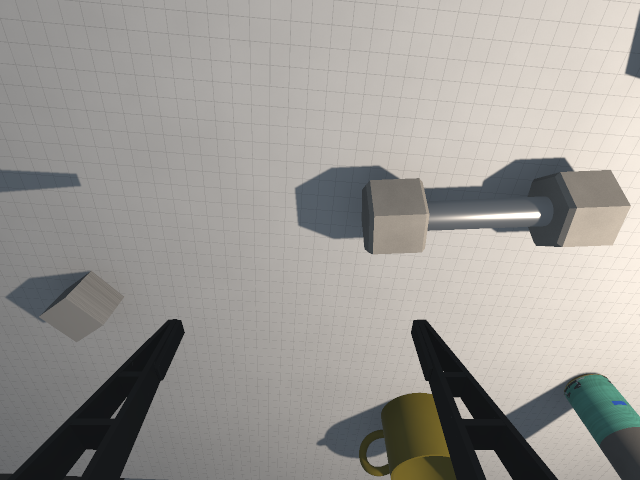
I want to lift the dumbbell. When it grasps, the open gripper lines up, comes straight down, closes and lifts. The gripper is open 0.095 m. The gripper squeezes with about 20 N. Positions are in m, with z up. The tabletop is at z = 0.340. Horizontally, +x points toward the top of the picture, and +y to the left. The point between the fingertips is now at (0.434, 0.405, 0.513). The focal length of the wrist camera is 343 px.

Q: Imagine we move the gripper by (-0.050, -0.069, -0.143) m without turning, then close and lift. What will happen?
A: It slips out of the fingers as they lift.

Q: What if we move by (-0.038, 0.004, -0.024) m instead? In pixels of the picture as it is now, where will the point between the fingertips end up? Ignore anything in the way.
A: (294, 344)

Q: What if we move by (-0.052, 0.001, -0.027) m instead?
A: (301, 357)

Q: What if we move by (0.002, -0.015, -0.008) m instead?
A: (332, 308)

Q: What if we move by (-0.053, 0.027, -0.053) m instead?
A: (261, 325)

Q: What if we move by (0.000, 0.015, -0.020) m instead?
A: (268, 294)

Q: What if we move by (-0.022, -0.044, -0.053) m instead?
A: (380, 286)

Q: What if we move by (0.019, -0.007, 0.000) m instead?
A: (314, 291)

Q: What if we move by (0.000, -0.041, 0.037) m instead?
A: (417, 408)
